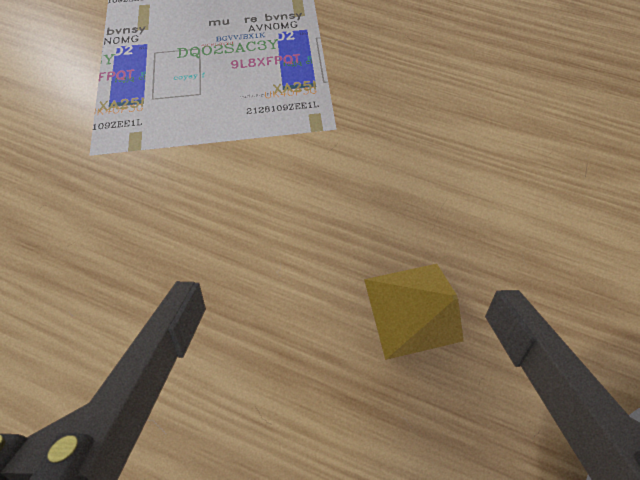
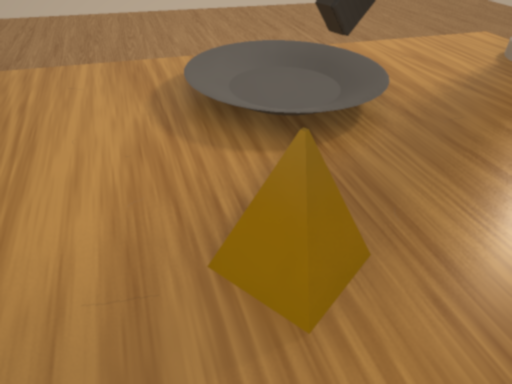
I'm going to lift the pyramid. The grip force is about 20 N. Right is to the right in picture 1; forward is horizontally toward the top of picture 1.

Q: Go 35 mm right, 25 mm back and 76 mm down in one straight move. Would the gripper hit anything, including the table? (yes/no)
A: no
